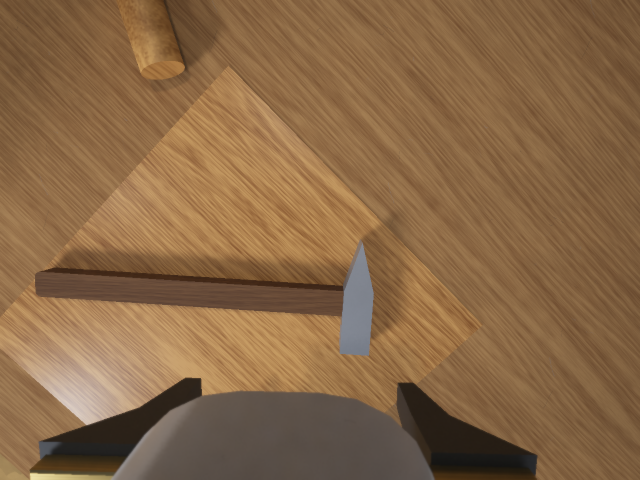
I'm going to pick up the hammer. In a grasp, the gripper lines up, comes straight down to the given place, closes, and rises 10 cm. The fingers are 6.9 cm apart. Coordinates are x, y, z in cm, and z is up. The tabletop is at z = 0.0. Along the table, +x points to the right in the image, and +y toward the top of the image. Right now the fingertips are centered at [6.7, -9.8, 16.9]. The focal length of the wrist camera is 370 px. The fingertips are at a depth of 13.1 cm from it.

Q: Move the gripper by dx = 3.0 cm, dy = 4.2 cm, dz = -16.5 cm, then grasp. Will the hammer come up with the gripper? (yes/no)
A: no

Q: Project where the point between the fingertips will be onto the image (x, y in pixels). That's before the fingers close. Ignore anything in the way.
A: [354, 228]

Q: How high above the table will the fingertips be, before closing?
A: 0.4 cm
